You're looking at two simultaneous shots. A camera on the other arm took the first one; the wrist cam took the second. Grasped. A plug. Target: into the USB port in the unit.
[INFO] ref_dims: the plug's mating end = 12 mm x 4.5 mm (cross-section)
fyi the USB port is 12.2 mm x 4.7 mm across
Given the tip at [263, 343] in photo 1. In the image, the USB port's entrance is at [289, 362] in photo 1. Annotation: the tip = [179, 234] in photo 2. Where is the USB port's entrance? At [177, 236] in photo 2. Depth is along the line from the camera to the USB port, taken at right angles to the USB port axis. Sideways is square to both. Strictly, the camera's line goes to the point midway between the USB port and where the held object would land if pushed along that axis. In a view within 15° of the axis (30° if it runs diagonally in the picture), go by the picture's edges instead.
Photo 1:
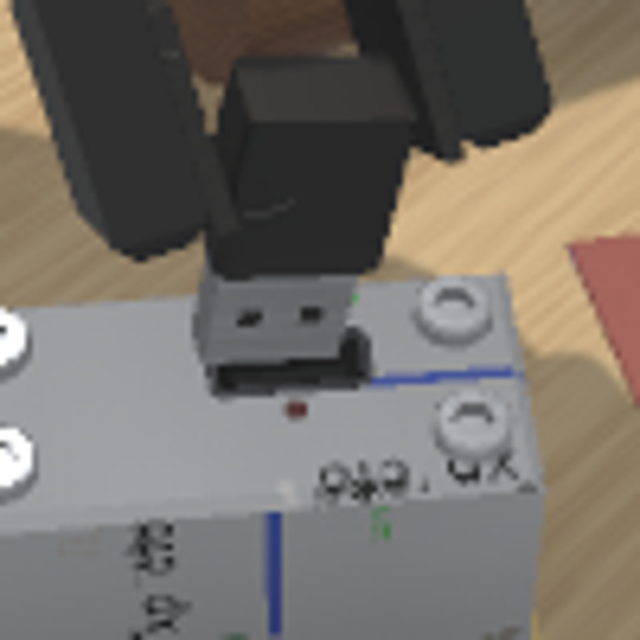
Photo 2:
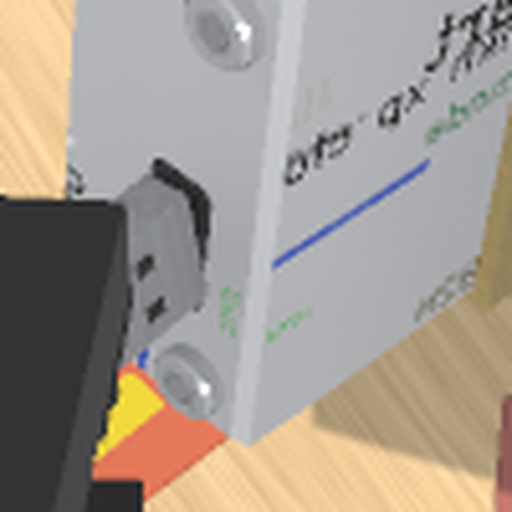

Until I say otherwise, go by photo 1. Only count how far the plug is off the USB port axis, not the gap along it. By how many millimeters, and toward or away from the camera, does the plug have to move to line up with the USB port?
1.2 mm toward the camera.
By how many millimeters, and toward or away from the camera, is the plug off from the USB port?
1.2 mm away from the camera.
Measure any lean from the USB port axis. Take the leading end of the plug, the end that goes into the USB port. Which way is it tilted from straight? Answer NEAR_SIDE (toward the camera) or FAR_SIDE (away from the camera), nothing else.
NEAR_SIDE
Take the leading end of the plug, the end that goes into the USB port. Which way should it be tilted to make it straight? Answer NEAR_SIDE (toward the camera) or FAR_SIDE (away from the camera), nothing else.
FAR_SIDE
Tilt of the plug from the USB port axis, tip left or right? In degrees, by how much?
10° left
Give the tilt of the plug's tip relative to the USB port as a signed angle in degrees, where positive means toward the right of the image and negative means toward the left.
-10°
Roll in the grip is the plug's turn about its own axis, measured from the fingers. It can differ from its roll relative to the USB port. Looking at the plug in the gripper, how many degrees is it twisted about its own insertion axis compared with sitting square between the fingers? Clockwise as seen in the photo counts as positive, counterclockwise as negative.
6°
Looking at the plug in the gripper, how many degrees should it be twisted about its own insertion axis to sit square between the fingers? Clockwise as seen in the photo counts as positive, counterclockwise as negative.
-6°
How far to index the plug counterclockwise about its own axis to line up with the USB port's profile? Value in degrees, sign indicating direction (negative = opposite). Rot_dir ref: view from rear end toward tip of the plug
-7
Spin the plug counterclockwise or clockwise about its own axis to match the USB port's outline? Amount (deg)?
7° clockwise
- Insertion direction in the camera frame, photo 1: [-0.08, 0.60, 0.79]
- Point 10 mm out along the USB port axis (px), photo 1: [289, 288]
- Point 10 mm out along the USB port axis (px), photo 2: [83, 290]
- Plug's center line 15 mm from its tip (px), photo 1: [293, 219]
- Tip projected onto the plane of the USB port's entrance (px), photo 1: [264, 352]
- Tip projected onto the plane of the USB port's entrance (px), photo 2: [190, 227]
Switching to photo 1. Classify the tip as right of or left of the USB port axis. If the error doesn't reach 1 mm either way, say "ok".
Left
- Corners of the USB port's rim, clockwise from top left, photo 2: [161, 166], [203, 197], [192, 303], [152, 272]
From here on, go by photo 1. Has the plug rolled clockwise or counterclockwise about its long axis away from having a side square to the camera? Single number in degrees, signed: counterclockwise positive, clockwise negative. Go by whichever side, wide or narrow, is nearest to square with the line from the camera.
+22
